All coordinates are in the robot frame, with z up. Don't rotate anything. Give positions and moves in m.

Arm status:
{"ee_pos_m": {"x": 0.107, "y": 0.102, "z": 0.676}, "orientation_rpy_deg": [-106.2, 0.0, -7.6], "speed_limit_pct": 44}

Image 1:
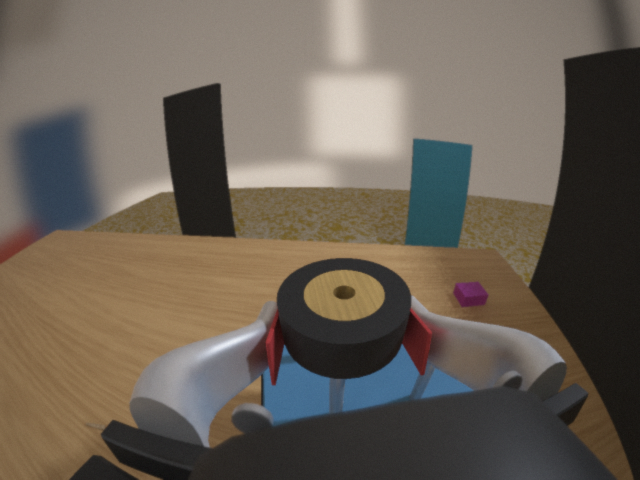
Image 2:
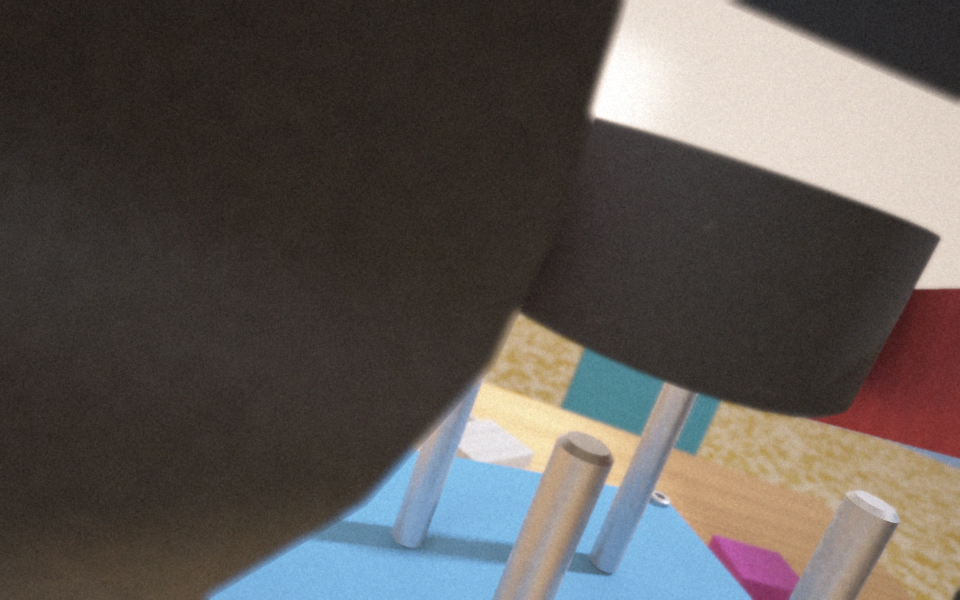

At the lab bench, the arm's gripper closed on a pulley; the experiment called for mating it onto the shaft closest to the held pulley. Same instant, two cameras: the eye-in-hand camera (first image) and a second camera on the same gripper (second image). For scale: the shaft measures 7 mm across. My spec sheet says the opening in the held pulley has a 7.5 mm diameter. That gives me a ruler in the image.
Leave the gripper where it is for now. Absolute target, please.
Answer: {"x": 0.107, "y": 0.102, "z": 0.676}
